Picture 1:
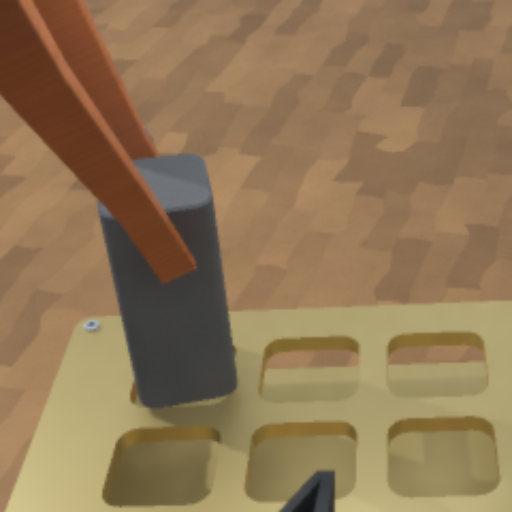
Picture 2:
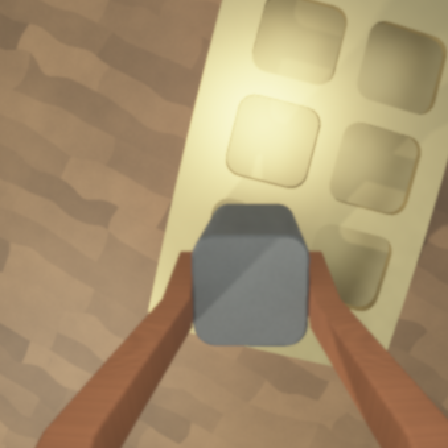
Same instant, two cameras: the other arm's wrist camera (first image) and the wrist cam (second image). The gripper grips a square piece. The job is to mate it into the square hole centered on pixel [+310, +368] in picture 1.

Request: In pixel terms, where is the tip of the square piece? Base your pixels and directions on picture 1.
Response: (186, 372)
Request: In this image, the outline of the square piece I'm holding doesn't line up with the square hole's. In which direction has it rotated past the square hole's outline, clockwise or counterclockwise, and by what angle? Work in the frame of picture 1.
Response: Counterclockwise, 14.2°.
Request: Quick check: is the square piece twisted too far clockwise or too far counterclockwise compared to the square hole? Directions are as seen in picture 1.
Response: counterclockwise
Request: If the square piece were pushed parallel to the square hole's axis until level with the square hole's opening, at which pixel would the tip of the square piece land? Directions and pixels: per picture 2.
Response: (253, 242)
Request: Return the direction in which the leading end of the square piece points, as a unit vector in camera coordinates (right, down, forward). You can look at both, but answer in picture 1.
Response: [0.02, 0.79, 0.61]
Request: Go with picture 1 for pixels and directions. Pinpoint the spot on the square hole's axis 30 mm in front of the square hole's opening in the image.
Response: (299, 282)
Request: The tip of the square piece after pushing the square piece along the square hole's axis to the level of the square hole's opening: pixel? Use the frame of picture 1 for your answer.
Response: (187, 377)
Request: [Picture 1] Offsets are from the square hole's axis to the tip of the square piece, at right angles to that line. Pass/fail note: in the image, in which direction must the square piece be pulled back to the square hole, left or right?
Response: Right
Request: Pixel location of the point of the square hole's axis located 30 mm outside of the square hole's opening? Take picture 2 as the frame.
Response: (275, 146)
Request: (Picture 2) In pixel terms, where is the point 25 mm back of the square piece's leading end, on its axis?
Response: (252, 259)
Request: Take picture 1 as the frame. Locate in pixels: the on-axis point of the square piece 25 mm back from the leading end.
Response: (173, 301)
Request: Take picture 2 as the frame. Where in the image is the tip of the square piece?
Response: (253, 243)
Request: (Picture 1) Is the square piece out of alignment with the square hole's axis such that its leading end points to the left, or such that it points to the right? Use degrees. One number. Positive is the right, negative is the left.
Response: -2.0
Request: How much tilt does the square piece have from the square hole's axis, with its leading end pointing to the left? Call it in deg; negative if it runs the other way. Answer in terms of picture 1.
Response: 2.0
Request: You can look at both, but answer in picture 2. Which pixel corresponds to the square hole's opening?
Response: (273, 141)
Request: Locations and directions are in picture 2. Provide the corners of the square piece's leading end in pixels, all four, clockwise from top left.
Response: (214, 205), (292, 205), (291, 280), (215, 280)
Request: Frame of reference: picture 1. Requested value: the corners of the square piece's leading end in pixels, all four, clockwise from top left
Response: (136, 351), (226, 337), (238, 394), (142, 411)
